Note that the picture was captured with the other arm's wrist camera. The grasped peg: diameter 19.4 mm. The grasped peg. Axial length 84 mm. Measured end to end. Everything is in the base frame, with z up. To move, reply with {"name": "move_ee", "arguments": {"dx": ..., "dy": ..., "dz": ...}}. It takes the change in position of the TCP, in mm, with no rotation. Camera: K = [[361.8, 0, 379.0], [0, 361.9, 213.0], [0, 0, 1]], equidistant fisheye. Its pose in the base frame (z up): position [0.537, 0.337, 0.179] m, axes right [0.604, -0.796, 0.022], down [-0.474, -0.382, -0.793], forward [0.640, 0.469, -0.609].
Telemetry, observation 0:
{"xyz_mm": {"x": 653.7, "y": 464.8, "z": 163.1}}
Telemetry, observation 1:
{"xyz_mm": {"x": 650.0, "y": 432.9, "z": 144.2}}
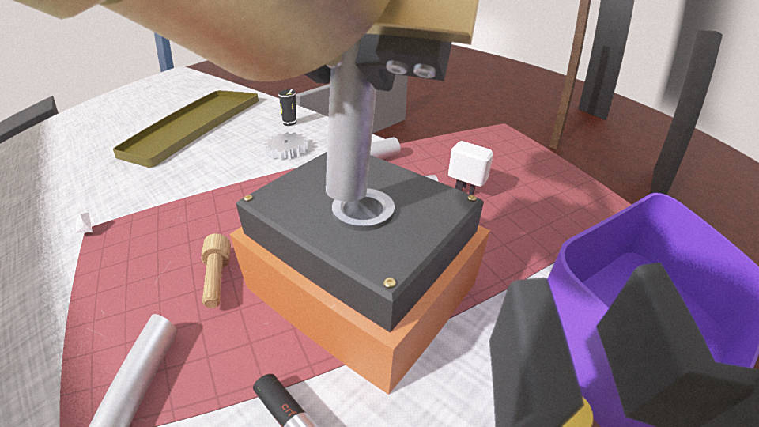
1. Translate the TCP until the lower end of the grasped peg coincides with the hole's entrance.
{"name": "move_ee", "arguments": {"dx": 6.3, "dy": -5.2, "dz": -9.8}}

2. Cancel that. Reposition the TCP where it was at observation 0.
{"name": "move_ee", "arguments": {"dx": 3.7, "dy": 31.9, "dz": 18.9}}

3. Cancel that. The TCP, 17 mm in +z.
{"name": "move_ee", "arguments": {"dx": 0.0, "dy": 0.0, "dz": 17.0}}
